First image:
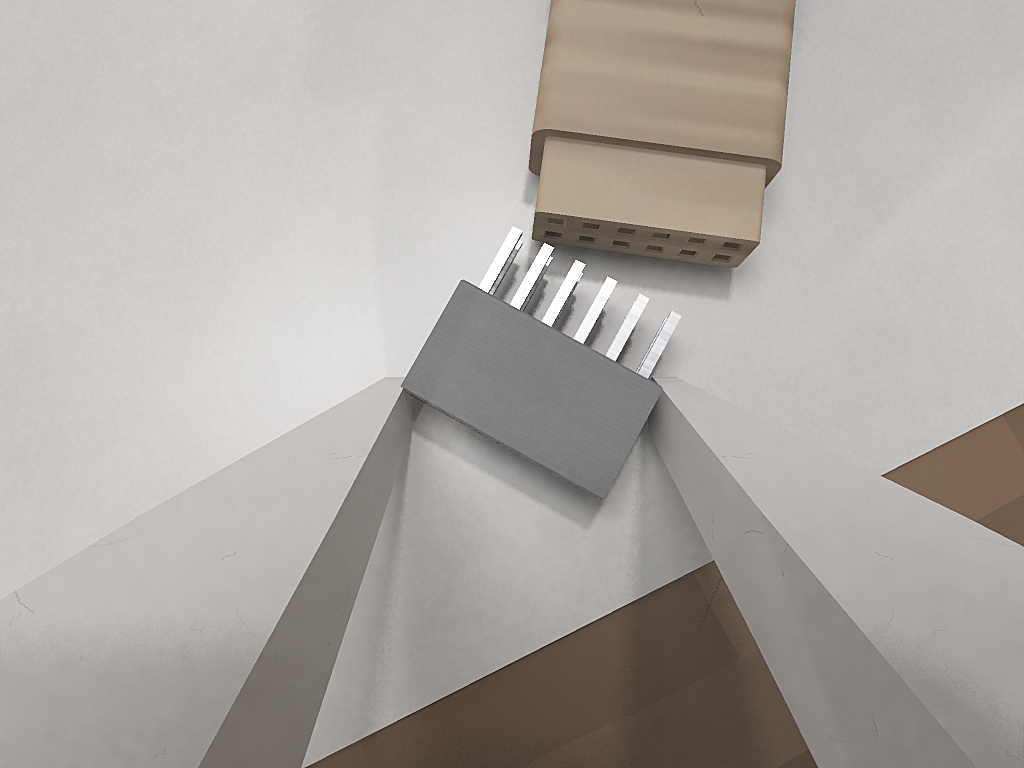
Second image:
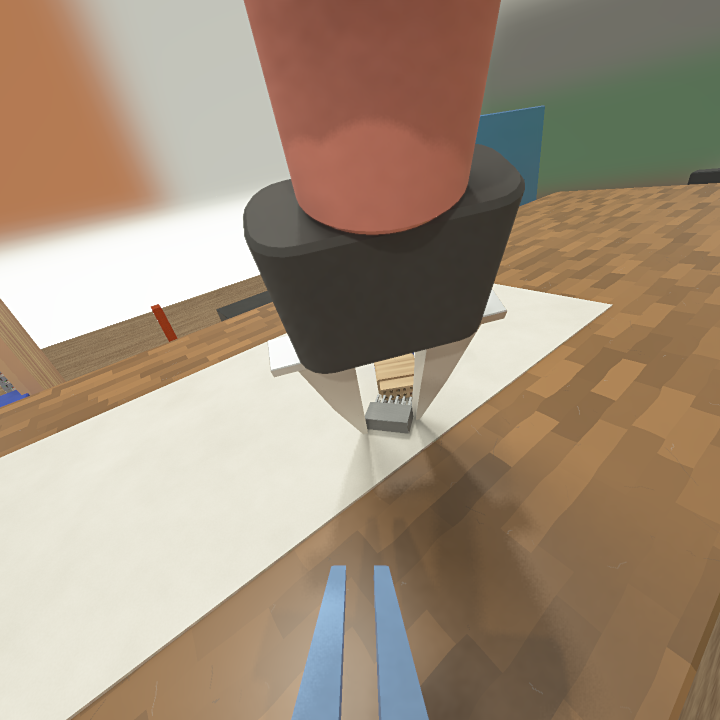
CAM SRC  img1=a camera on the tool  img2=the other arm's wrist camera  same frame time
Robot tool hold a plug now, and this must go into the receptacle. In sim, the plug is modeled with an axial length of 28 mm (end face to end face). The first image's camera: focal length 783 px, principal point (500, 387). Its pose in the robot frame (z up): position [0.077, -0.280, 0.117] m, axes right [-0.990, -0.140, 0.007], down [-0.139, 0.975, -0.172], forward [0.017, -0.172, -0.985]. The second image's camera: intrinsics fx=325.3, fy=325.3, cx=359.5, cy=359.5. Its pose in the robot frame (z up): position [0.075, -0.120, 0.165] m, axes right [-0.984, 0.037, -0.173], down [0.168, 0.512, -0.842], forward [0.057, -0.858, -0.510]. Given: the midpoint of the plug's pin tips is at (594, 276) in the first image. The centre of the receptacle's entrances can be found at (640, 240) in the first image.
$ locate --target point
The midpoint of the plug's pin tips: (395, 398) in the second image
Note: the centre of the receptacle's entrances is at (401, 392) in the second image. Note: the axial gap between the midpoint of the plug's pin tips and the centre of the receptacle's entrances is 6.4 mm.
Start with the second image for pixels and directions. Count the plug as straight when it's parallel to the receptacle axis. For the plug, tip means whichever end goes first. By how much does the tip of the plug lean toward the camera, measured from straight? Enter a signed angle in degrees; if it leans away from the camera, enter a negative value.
3°
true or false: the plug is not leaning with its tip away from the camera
true
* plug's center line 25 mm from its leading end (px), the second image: (387, 423)
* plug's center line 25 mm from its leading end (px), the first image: (511, 427)
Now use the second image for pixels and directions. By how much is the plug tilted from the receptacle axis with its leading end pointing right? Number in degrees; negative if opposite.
21
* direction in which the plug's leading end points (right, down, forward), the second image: [0.30, -0.60, 0.74]
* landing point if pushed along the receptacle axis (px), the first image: (599, 234)
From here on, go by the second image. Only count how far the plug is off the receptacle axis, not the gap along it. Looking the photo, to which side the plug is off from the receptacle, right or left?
Left
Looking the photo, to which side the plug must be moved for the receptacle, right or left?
Right
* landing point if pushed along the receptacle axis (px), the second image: (393, 393)
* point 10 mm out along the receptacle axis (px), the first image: (632, 306)
